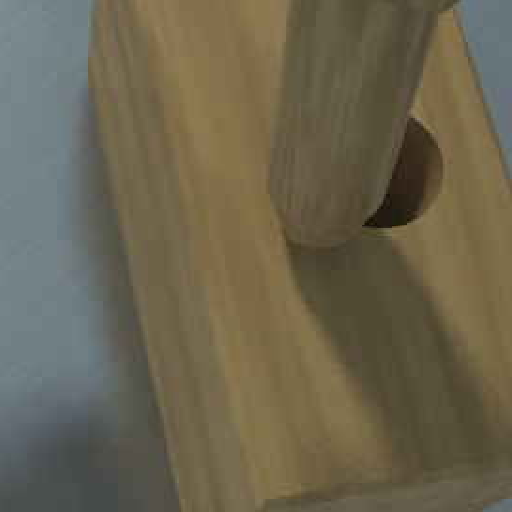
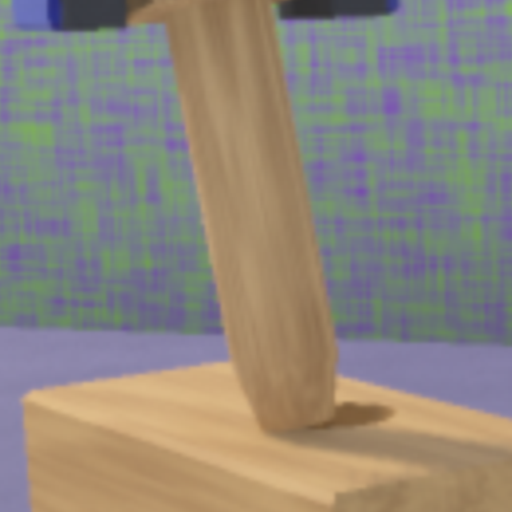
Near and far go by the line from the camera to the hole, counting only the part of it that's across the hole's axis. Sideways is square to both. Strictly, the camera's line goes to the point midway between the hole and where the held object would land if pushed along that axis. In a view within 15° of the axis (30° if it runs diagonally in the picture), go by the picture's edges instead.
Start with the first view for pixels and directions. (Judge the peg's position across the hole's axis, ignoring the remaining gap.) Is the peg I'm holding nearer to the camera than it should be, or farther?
It's nearer than it should be.

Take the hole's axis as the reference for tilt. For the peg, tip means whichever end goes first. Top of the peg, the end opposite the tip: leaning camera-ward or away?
Away

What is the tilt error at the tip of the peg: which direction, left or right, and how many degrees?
Right, 9°

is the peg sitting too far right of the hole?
no
